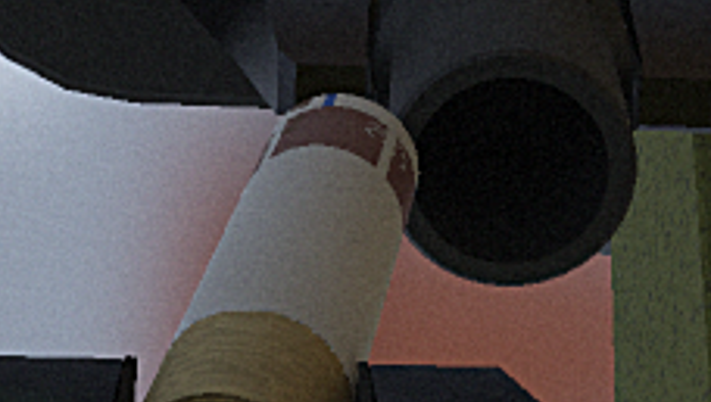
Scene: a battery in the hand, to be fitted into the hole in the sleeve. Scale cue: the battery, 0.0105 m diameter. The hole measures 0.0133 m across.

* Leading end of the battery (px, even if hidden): (341, 165)
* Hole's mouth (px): (510, 172)
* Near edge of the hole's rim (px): (514, 77)
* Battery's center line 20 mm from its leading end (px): (296, 286)
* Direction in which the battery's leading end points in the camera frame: [0.17, -0.41, 0.90]
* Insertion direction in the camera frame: [0.08, -0.38, 0.92]
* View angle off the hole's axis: 19°
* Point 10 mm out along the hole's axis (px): (514, 224)
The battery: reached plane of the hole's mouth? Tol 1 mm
Yes
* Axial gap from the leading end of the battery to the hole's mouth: 1 mm
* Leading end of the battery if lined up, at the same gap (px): (510, 175)
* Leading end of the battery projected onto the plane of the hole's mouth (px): (342, 162)
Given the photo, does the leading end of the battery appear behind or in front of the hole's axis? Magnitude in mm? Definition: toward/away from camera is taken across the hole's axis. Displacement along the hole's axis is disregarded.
0 mm
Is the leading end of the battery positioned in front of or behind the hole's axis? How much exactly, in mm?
0 mm
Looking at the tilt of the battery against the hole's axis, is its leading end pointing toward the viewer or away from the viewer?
Toward
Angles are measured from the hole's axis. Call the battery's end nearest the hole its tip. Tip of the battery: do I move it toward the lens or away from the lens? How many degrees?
Away from the lens, 2°
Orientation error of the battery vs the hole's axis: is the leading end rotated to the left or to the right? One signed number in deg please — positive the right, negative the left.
+5
